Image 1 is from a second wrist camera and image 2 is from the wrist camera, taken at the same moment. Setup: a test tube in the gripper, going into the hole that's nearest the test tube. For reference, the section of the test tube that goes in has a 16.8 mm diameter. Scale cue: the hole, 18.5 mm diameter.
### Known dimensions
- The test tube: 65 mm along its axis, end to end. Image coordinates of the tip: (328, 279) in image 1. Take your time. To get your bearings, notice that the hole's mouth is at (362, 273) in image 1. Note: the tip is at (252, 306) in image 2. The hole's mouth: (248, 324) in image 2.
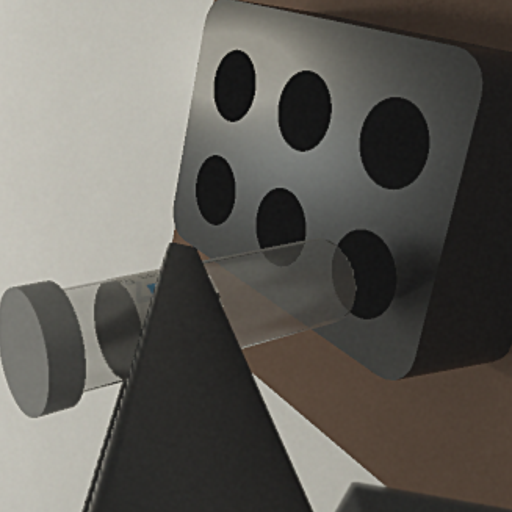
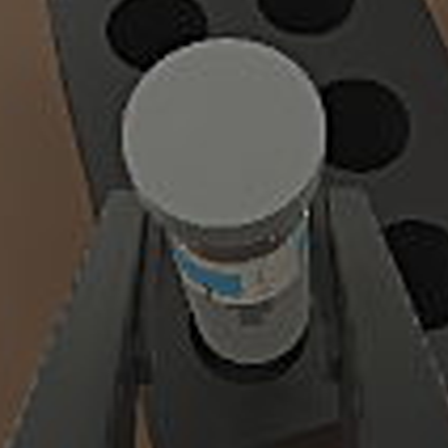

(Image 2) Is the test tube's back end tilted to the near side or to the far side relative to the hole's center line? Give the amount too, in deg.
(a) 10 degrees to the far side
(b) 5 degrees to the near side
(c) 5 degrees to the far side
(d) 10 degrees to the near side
b

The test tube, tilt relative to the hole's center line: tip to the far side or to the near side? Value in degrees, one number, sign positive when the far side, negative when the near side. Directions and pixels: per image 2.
5
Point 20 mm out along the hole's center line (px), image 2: (254, 276)
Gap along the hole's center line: 10.3 mm
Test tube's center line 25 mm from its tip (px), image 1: (227, 303)
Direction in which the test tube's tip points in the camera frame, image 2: [0.03, 0.51, 0.86]
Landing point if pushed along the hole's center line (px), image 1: (365, 276)

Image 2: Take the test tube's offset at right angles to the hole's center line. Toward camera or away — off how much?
0.8 mm toward the camera.

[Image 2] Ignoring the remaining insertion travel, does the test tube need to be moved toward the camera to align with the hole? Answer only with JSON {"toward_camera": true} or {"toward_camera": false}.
{"toward_camera": false}
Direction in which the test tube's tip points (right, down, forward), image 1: [0.83, -0.09, 0.55]
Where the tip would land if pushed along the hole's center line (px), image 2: (249, 329)
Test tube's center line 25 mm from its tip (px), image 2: (243, 253)

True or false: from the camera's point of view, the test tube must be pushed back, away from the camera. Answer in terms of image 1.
True

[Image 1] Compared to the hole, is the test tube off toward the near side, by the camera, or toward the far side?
Toward the near side, 0.7 mm.
